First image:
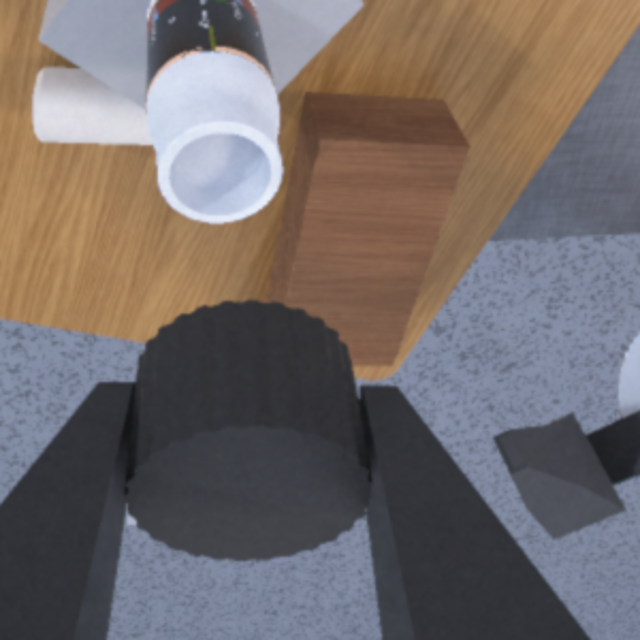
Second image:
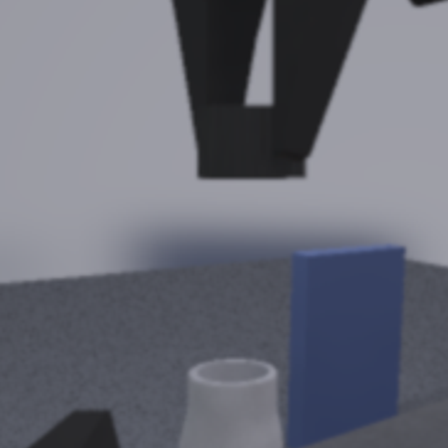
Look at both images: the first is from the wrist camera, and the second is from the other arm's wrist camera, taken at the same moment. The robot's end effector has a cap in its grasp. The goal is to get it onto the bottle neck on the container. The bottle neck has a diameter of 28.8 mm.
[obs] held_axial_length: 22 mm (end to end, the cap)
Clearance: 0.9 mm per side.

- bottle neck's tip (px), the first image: (220, 176)
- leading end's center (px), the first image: (244, 375)
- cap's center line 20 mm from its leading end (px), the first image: (248, 486)
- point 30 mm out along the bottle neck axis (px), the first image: (231, 264)
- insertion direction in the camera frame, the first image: [-0.09, -0.63, 0.77]
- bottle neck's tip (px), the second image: (233, 371)
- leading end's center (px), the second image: (252, 178)
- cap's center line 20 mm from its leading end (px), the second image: (251, 116)
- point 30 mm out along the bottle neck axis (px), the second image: (234, 282)
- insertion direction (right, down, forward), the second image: [-0.05, 0.99, 0.14]
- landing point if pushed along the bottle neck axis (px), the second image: (248, 367)
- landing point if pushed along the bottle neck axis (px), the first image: (217, 151)
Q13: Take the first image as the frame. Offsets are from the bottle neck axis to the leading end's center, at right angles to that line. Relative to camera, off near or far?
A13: Near
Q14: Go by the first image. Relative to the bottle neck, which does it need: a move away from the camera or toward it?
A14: away
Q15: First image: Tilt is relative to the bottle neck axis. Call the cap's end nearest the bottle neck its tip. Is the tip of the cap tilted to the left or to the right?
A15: The tip is tilted to the right.
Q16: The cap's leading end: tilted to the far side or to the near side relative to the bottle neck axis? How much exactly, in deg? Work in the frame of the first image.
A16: near side, 0.1°
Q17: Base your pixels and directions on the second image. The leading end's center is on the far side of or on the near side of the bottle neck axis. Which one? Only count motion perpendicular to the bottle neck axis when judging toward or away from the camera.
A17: far side
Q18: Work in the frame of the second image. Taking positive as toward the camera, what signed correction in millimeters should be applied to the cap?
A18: +4 mm
